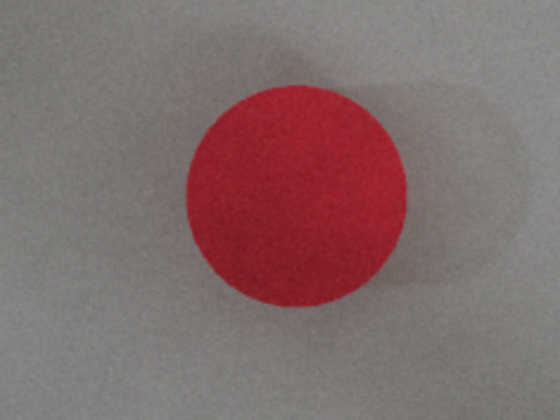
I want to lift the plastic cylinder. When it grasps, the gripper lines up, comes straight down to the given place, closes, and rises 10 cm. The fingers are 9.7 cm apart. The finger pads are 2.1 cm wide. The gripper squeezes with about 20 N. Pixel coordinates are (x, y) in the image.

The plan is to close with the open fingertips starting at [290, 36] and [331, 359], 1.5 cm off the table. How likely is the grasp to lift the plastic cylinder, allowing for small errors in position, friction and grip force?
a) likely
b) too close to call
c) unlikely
a
